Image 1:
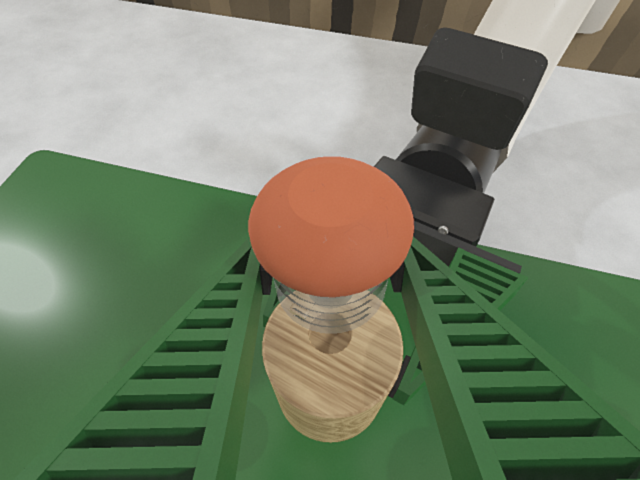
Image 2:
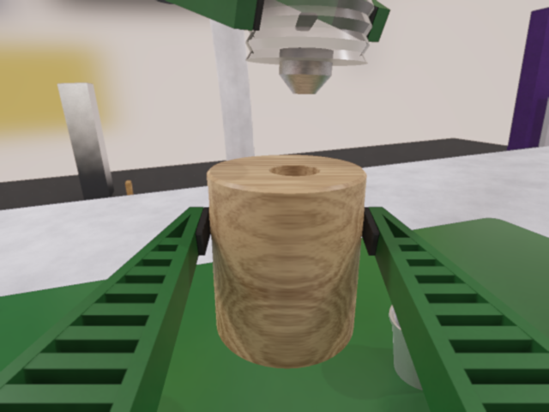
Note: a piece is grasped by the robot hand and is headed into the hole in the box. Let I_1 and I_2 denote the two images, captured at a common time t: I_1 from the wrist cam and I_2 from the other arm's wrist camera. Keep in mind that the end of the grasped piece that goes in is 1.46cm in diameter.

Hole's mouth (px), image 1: (330, 332)
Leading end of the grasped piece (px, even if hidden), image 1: (330, 294)
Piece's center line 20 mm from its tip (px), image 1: (330, 260)
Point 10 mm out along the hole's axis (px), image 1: (330, 321)
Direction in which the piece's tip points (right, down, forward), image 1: [0.02, 0.58, 0.81]
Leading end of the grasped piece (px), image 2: (304, 94)
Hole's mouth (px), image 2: (294, 170)
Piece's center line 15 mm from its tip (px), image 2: (307, 35)
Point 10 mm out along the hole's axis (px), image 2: (295, 137)
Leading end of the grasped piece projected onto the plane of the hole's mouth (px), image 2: (302, 172)
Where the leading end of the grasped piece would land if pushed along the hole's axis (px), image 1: (329, 321)
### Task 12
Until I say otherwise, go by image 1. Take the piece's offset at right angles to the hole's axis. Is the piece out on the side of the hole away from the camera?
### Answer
Yes
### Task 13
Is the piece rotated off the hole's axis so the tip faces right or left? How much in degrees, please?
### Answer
1° right
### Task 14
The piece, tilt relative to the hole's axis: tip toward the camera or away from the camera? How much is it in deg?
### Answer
1° toward
